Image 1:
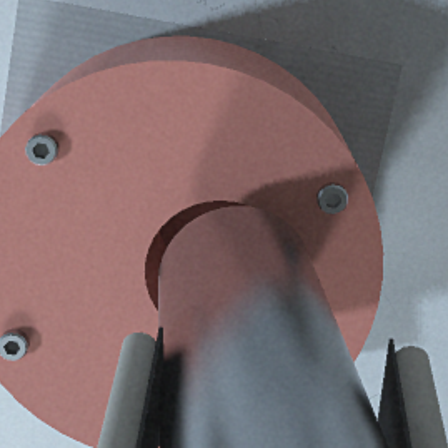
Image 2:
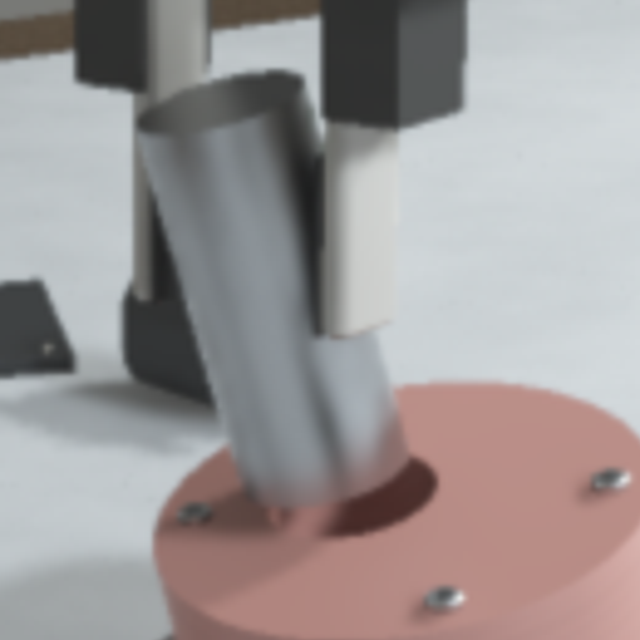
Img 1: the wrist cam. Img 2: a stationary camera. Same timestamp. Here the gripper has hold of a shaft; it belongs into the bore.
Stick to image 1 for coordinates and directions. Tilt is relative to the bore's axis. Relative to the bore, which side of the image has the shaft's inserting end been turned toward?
Left
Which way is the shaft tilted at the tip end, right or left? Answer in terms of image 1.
Left
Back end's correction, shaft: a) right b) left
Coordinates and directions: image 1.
b
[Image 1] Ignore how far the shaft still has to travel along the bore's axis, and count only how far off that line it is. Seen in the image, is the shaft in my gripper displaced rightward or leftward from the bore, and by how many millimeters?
Rightward, 3.2 mm
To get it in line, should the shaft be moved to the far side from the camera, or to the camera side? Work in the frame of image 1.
To the far side from the camera, 1.5 mm.
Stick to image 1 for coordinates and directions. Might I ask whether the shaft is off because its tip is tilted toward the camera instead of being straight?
Yes
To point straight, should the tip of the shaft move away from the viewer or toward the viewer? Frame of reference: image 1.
away
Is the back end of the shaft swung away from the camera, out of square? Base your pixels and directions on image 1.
Yes
